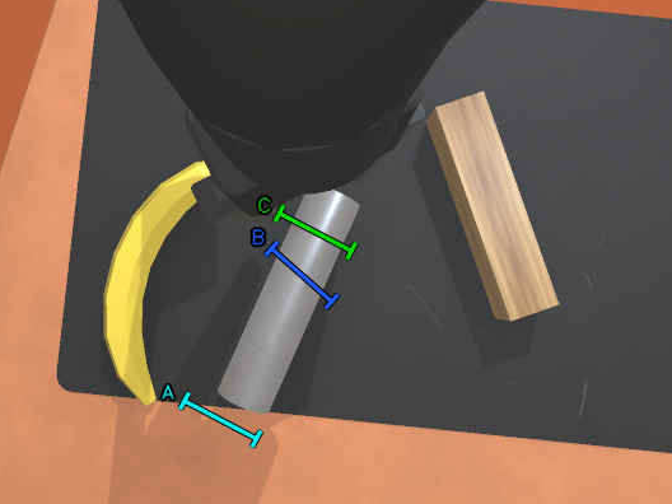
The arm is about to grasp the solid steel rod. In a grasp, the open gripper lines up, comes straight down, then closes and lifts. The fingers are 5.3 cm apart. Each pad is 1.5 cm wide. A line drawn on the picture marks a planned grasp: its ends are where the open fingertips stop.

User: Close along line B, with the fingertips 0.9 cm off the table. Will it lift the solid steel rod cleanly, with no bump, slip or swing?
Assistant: No
